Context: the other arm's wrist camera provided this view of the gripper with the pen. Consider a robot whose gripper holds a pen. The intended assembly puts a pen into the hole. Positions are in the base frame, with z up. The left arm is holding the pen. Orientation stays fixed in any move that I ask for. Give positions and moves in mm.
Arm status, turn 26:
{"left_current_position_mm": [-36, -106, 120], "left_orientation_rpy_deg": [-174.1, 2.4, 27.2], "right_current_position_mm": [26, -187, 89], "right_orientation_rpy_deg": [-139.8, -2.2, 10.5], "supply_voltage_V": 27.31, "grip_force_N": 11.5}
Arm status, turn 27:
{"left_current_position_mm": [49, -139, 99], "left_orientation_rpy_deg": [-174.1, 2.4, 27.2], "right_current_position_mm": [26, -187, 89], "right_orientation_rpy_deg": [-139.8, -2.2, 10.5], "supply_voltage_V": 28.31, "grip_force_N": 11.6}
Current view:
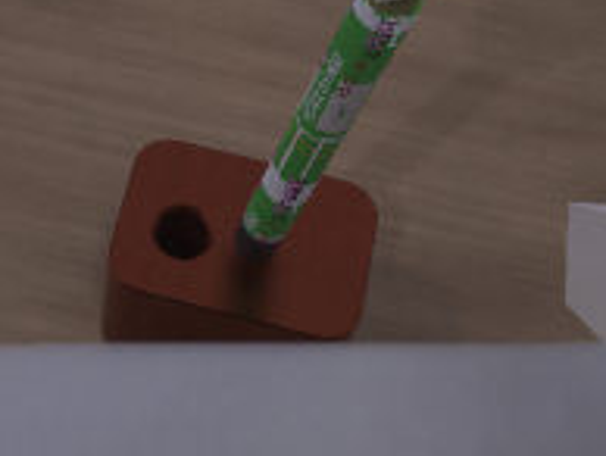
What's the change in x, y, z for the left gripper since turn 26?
[85, -33, -21]
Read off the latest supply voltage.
28.31 V
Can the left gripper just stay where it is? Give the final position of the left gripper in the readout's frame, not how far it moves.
[49, -139, 99]
